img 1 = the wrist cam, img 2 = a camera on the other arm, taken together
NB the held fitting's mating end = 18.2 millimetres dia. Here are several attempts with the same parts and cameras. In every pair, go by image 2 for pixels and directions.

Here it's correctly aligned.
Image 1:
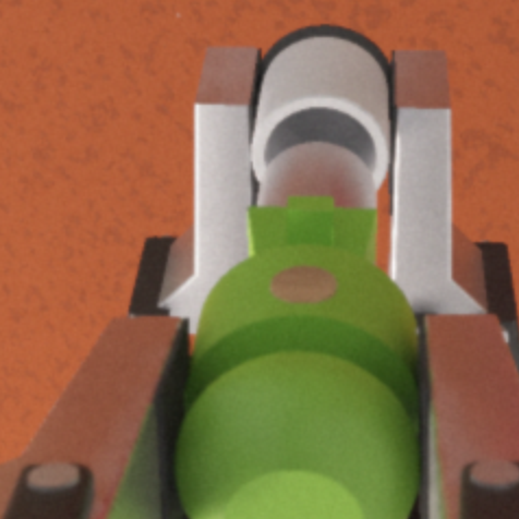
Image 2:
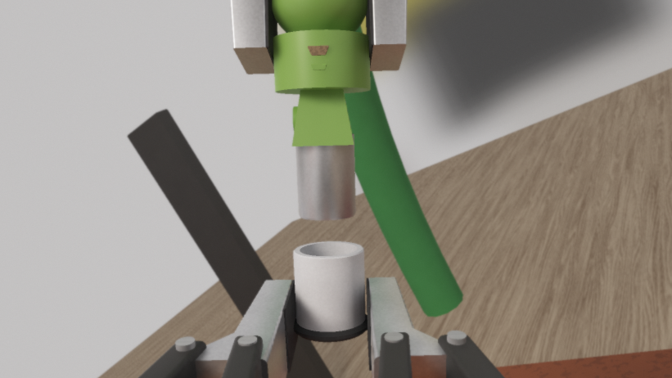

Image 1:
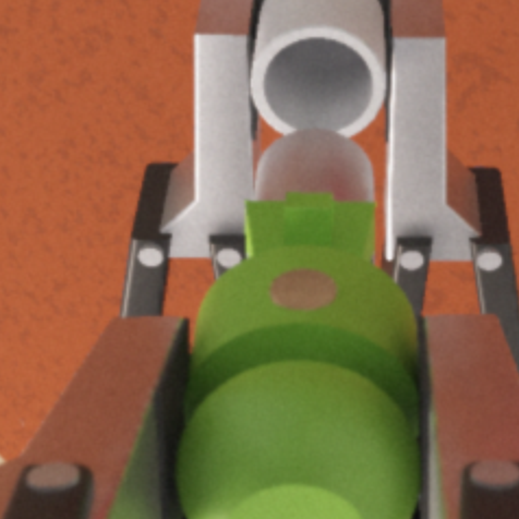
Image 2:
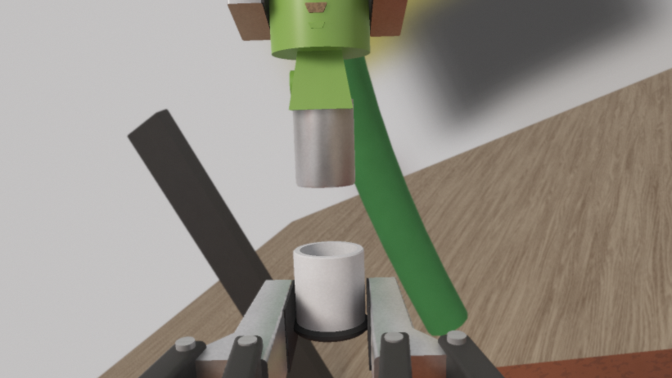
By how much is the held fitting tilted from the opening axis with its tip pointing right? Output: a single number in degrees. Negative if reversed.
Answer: 0.0
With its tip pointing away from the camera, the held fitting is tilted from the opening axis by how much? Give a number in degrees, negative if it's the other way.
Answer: 0.0
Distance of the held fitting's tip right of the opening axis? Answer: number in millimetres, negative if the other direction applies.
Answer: -0.2
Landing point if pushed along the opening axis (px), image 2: [328, 251]
